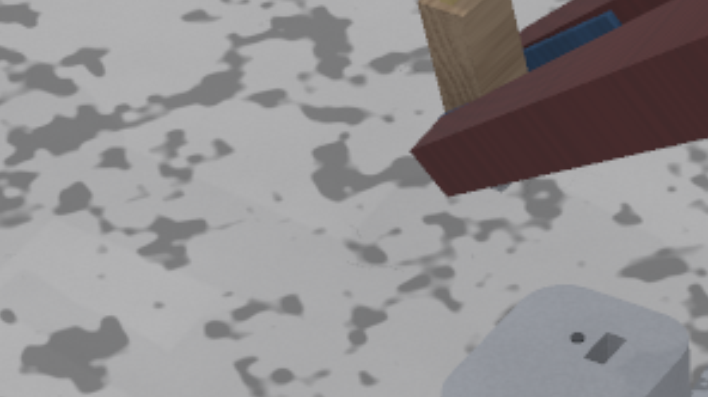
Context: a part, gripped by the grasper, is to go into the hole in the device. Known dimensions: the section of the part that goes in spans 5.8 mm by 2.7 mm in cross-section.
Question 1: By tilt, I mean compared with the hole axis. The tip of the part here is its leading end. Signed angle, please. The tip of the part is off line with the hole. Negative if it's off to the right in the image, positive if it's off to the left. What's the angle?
-8°
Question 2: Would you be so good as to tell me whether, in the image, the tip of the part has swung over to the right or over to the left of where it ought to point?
It has swung 8° over to the right.
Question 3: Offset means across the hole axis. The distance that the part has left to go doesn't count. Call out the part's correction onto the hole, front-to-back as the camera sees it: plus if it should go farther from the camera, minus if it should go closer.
-3.9 mm
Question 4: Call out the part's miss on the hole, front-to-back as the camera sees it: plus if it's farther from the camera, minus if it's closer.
+3.9 mm
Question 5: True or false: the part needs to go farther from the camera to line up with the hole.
False
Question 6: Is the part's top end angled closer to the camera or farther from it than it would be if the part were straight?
It's angled closer to the camera.
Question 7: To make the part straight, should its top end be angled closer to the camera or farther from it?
It should be angled farther from the camera.
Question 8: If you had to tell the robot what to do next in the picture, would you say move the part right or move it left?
I'd say move it right.
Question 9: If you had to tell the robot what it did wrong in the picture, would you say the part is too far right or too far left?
I'd say it's too far left.
